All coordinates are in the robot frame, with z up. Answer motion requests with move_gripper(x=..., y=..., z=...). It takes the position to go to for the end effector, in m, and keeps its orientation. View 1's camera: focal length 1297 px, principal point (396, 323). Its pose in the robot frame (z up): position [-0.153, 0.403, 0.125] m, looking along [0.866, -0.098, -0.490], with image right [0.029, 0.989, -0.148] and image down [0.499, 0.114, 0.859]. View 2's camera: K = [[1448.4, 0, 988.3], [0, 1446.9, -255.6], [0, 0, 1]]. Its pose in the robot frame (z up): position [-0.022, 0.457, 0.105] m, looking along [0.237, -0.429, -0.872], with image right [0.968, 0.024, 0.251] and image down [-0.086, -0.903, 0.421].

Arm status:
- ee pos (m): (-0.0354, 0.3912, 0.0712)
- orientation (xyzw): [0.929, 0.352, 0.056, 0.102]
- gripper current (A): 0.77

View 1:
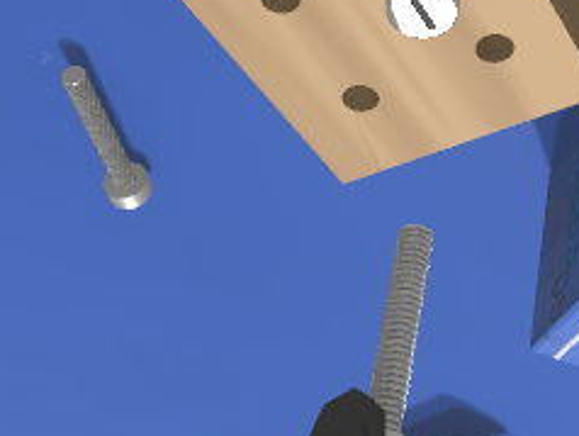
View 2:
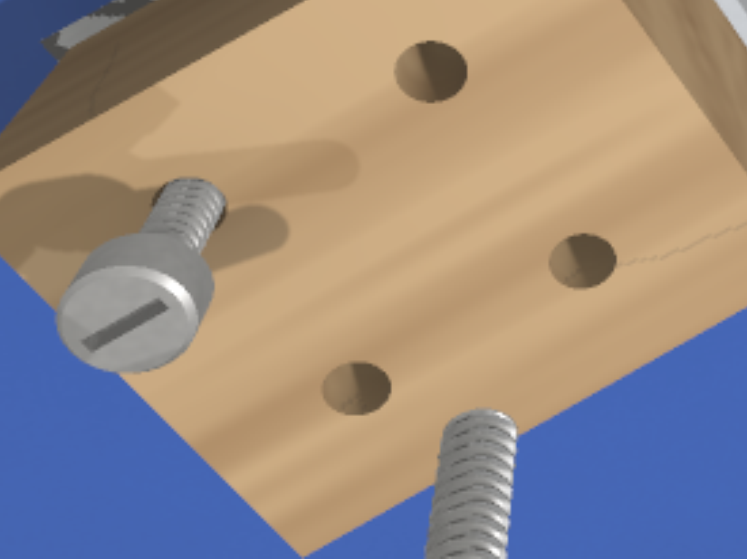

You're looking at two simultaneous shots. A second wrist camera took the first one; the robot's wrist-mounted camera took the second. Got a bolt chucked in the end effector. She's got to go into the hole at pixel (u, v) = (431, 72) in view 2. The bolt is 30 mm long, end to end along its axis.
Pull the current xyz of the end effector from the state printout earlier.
(-0.0354, 0.3912, 0.0712)
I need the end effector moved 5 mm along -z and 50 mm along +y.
move_gripper(x=-0.0354, y=0.4412, z=0.0662)
